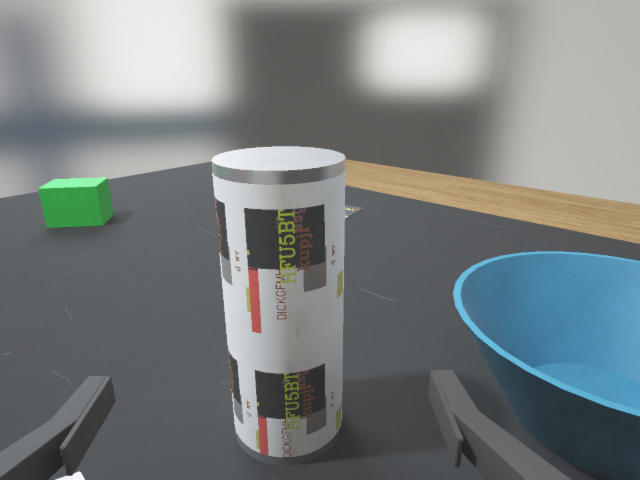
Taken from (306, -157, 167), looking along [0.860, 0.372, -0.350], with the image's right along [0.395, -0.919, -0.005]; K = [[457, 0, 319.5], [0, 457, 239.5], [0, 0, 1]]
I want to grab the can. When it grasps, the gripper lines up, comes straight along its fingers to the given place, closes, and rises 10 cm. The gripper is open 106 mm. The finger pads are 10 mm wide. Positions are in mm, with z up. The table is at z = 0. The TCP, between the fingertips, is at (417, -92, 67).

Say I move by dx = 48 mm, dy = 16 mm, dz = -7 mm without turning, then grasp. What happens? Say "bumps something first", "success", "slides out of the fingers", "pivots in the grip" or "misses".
success

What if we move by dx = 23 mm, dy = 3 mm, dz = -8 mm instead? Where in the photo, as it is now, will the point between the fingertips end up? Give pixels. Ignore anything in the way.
(294, 364)

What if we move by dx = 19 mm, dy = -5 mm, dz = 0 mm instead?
(309, 359)
